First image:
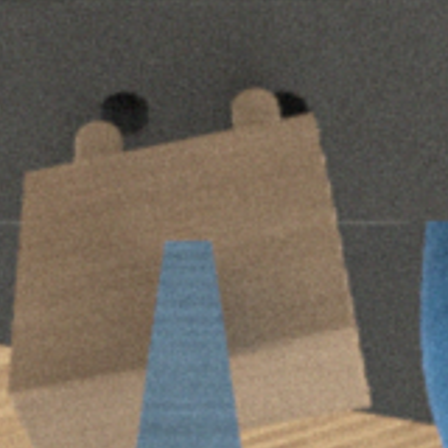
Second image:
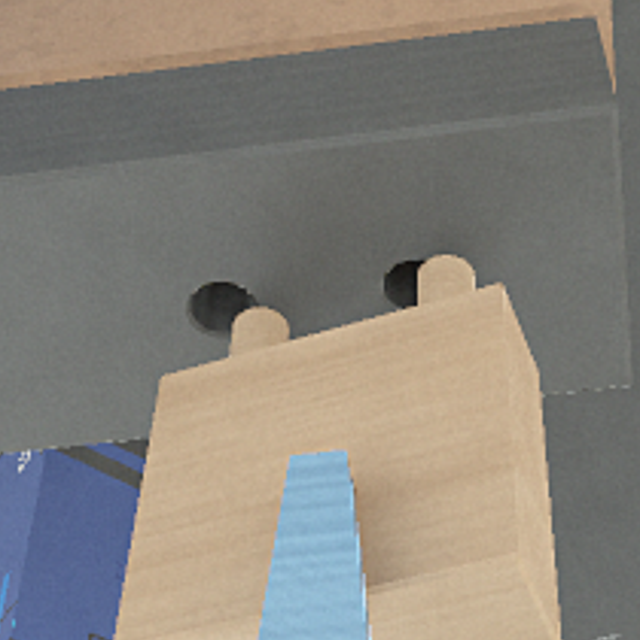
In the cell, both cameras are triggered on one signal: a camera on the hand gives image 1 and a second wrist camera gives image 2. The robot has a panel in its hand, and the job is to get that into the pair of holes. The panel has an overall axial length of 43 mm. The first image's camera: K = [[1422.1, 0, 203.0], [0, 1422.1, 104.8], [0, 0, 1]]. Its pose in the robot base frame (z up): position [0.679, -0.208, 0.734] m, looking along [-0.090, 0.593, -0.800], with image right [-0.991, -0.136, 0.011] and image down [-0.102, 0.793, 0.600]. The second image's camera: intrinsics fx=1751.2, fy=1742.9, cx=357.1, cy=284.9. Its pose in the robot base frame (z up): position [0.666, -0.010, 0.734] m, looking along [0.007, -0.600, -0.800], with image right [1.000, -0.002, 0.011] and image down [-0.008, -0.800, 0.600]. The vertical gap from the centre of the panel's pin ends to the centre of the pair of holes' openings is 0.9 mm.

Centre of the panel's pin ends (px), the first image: [176, 120]
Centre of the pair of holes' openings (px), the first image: [203, 115]
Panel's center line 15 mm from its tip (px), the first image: [180, 205]
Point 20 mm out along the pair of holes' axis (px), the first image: [205, 231]
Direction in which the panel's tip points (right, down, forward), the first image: [-0.05, -0.60, 0.80]
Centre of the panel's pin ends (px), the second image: [352, 300]
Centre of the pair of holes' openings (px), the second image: [318, 298]
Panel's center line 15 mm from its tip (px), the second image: [347, 406]
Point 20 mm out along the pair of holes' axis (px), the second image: [317, 441]
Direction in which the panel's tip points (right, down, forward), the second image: [0.03, -0.61, 0.79]
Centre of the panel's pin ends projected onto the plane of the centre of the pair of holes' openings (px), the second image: [352, 294]
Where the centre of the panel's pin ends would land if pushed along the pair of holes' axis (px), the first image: [176, 115]
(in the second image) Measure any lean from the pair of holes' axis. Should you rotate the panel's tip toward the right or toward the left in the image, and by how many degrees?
Toward the left, 2°
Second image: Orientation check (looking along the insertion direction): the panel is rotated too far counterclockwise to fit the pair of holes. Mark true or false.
True
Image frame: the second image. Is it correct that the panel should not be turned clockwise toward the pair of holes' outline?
No
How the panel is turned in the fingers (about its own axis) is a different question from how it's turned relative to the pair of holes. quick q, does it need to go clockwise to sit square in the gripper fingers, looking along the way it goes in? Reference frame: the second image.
yes
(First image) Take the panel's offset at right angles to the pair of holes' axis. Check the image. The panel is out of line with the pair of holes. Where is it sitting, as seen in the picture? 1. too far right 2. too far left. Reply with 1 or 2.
2
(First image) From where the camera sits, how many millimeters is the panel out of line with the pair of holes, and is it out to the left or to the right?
3.2 mm, to the left
